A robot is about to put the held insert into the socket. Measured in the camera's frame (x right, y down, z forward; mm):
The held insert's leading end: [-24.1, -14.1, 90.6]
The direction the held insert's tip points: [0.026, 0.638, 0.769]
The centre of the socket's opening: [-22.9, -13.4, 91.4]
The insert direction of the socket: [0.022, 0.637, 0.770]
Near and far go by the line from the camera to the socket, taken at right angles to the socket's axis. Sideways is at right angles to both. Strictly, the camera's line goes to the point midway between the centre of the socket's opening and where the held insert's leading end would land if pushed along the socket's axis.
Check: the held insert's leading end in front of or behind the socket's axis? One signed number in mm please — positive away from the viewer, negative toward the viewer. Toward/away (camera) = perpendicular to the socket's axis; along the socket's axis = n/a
0.4
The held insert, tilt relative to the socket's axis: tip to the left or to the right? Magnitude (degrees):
0 degrees
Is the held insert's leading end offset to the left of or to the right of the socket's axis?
Left
